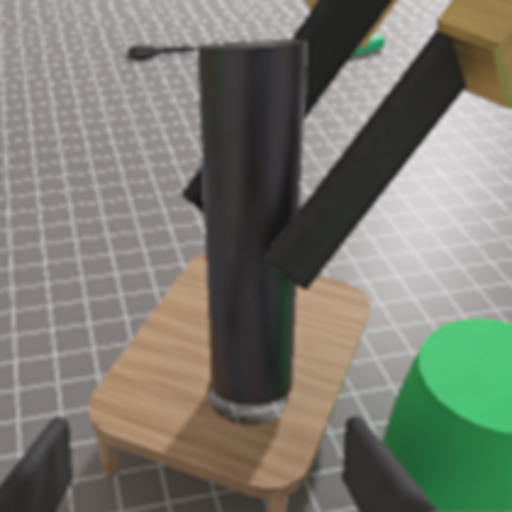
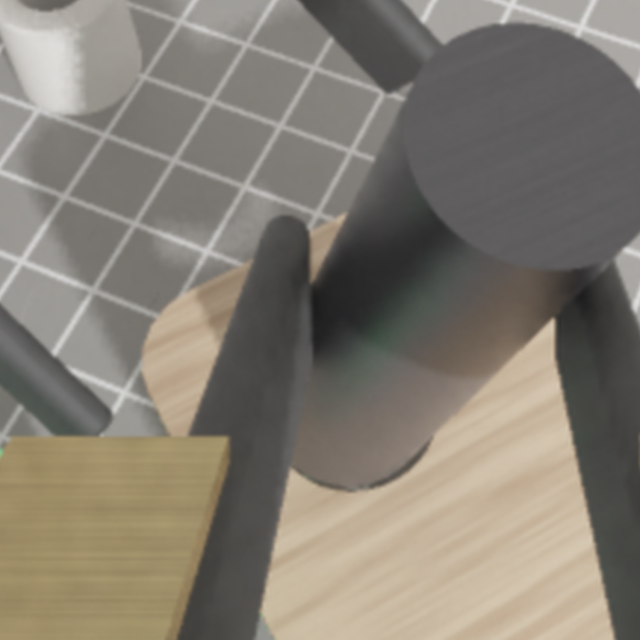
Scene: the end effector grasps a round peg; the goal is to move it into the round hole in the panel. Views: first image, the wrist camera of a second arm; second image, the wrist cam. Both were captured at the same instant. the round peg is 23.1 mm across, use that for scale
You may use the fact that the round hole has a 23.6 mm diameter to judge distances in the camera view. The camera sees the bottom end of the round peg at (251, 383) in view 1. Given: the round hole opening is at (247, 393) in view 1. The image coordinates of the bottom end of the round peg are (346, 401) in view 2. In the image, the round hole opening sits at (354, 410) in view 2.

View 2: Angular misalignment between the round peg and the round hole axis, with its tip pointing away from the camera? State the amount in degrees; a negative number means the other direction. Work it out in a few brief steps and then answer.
Tip at (346, 401)
50 mm back along its center line: (438, 275)
If it were straight, that would be at (321, 213)
The difference has a component of 68.4 px nearer to the camera
At about 8.25 px/mm, that's 68.4 / 8.25 = 8.3 mm
Its top leans asin(8.3 / 50) = 10° that way, so its tip points further from the camera
So: 10

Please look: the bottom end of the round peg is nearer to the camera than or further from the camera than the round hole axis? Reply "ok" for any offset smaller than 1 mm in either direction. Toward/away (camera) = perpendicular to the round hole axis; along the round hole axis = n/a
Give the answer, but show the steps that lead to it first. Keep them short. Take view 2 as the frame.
View 2: tip at (346, 401), round hole at (354, 410)
View 1: tip at (251, 383), round hole at (247, 393)
Let g be the gap along the axis, d the offset away from view 2's camera, and s the offset to the right in view 2
s ≈ -0.8 mm
In view 2 it looks 1.3 mm out along the axis: 0.39 g + 0.92 d = 1.3
In view 1 it looks 2.8 mm out along the axis: 0.67 g - 0.58 d + 0.47 s = 2.8
Solving: g = 4.4 mm, d = -0.4 mm
So: ok

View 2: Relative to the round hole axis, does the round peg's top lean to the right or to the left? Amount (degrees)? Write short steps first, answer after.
Tip at (346, 401)
50 mm back along its center line: (438, 275)
If it were straight, that would be at (321, 213)
The difference has a component of 106.9 px to the right
At about 9.47 px/mm, that's 106.9 / 9.47 = 11.3 mm
Its top leans asin(11.3 / 50) = 13° that way, so its tip points to the left
So: right, 13°
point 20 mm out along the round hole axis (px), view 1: (251, 342)
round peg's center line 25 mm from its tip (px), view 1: (251, 300)
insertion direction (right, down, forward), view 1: [0.00, 0.66, 0.75]
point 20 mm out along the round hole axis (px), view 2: (346, 347)
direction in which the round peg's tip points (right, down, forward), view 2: [-0.24, 0.41, 0.88]
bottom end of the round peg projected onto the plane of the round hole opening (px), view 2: (348, 413)
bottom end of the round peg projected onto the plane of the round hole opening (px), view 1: (250, 393)
